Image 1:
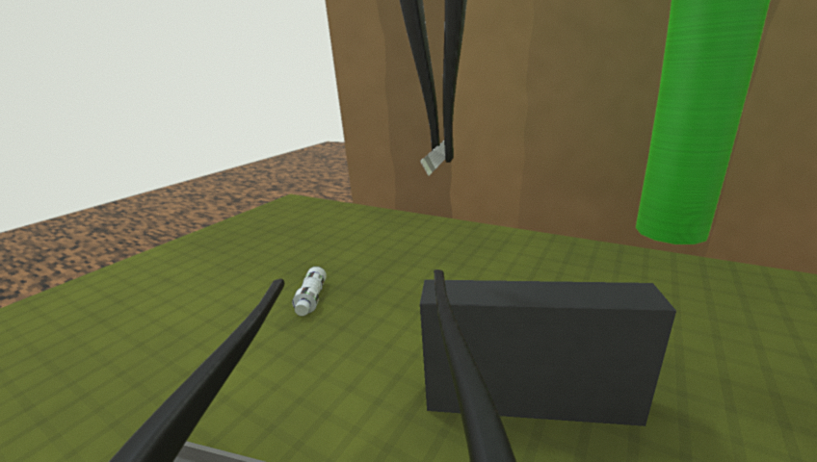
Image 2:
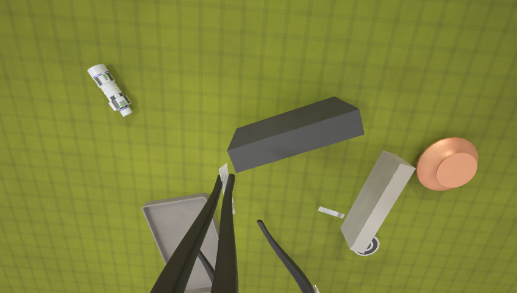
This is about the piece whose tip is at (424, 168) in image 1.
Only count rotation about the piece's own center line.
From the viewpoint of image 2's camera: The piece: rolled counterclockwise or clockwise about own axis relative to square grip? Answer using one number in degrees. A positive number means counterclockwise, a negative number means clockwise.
-27.8
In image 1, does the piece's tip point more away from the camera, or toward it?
toward
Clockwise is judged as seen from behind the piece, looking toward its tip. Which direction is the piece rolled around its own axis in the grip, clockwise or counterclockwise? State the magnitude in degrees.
27.8 degrees clockwise
